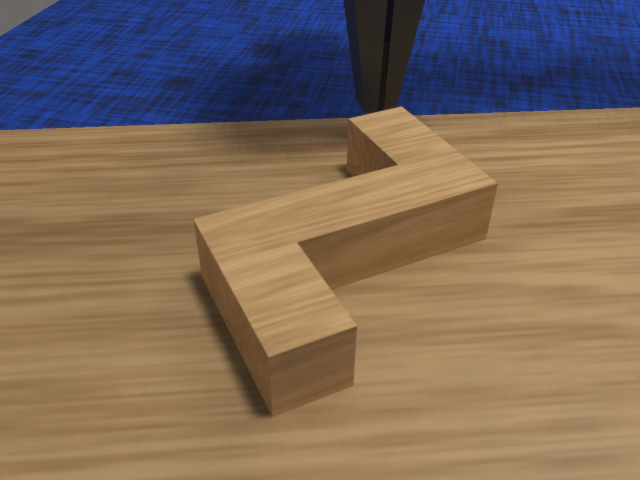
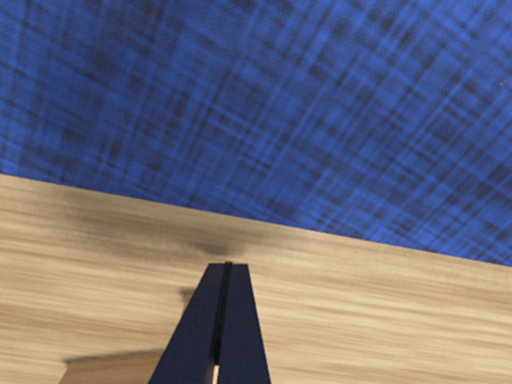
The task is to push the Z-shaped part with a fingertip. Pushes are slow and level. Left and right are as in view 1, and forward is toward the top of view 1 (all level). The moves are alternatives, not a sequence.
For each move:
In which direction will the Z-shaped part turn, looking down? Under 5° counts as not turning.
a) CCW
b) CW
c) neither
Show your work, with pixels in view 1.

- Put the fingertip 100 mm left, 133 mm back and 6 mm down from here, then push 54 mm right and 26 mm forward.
Center of mass: [350, 229]
Path: [98, 312] to [267, 261]
Looking along the push, its line passes 2 mm left of the center of mass.
That leaves almost no lever to turn it.
Answer: c

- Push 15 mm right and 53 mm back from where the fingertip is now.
Center of mass: [350, 229]
Path: [375, 108] to [419, 166]
Looking along the push, its line passes 41 mm left of the center of mass.
Pushing on the left turns it clockwise.
Answer: b

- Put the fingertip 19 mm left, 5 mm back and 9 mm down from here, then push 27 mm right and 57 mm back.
Center of mass: [350, 229]
Path: [335, 129] to [403, 196]
Looking along the push, its line passes 36 mm left of the center of mass.
Pushing on the left turns it clockwise.
Answer: b

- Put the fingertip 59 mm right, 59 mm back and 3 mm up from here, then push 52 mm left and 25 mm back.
Center of mass: [350, 229]
Path: [530, 168] to [410, 203]
The line of the push goes through the center of mass.
That leaves almost no lever to turn it.
Answer: c

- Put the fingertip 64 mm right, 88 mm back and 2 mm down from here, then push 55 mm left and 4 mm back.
Center of mass: [350, 229]
Path: [559, 220] to [417, 226]
Looking along the push, its line passes 1 mm right of the center of mass.
The fingertip meets that side 69° from head-on, so it slides along it, and the force ends up right of the center of mass.
That turns it counterclockwise.
Answer: a
